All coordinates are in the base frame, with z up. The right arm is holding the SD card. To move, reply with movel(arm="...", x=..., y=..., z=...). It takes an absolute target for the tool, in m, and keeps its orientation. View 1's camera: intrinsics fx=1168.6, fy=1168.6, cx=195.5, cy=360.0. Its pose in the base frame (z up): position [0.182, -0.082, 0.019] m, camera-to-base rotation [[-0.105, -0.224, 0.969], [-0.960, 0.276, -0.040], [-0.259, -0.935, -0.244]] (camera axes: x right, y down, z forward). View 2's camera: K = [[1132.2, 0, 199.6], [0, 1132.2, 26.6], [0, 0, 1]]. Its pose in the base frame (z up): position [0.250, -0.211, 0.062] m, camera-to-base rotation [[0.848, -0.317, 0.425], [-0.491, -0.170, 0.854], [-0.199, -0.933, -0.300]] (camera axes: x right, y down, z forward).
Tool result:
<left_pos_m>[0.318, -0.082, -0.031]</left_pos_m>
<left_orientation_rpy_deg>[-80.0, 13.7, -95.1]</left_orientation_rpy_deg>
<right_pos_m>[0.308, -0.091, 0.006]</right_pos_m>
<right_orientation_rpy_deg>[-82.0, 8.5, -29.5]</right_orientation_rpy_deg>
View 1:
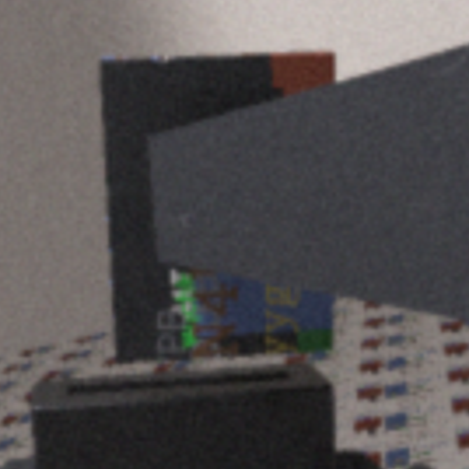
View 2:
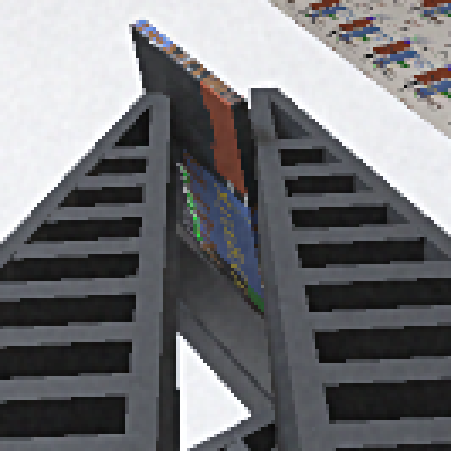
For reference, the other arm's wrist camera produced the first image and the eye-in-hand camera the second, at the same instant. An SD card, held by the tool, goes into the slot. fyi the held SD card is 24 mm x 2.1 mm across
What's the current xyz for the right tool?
[0.308, -0.091, 0.006]
